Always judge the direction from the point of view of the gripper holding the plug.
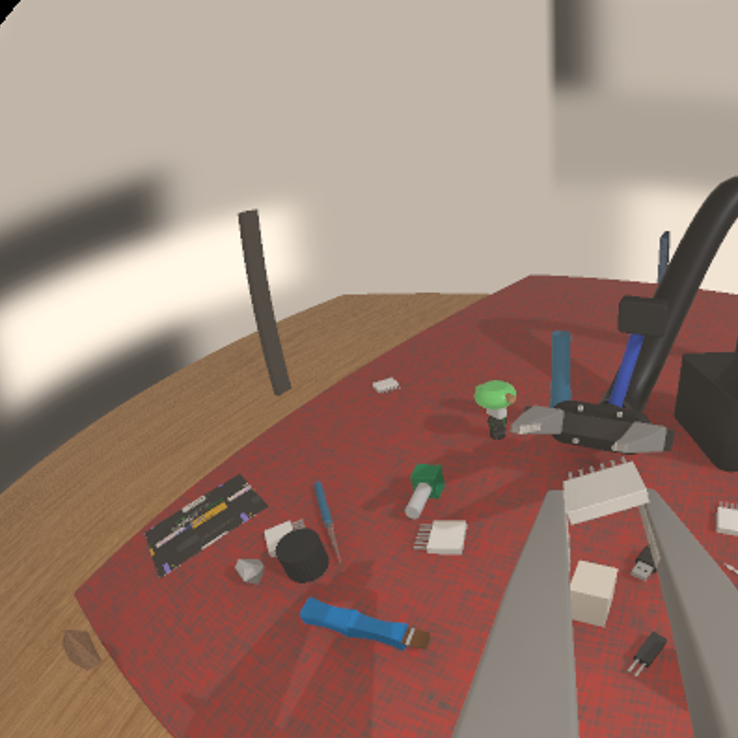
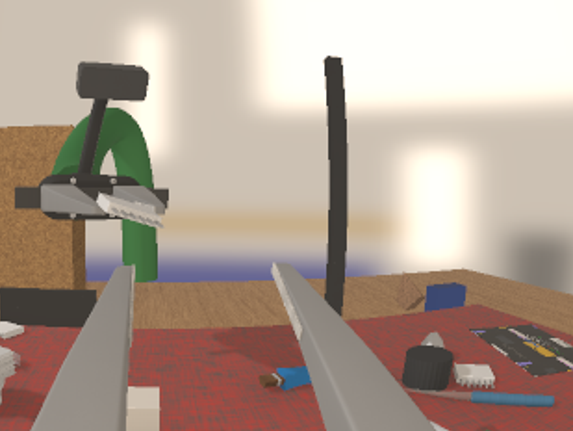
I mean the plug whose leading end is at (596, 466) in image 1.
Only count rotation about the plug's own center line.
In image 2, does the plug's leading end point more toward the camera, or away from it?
toward
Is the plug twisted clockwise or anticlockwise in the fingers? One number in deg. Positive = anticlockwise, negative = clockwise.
16.9
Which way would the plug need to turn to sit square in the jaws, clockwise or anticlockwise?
clockwise
